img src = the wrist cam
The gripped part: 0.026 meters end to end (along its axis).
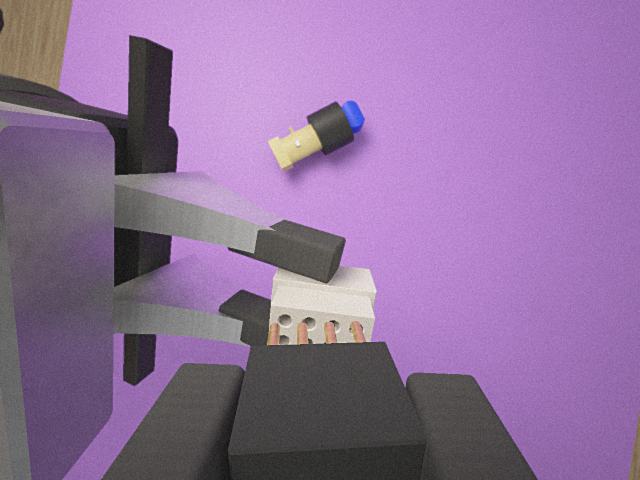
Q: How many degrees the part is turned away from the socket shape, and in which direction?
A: 6° counterclockwise
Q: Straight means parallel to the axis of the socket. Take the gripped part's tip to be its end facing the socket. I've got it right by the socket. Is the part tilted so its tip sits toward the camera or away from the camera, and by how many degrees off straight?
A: Tip toward the camera, 2°
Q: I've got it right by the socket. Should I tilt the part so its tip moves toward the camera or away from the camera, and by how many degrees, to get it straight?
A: Tip away from the camera, 2°
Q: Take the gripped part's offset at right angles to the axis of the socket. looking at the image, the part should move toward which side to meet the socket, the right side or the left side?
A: the right side
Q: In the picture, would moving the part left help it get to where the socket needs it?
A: No
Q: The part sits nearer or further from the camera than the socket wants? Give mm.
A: Nearer, 3 mm.
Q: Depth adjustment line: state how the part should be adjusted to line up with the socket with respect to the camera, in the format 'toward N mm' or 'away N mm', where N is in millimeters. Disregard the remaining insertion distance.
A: away 3 mm
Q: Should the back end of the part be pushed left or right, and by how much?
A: Left, 6°
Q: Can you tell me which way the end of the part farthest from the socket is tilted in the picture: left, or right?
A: Right
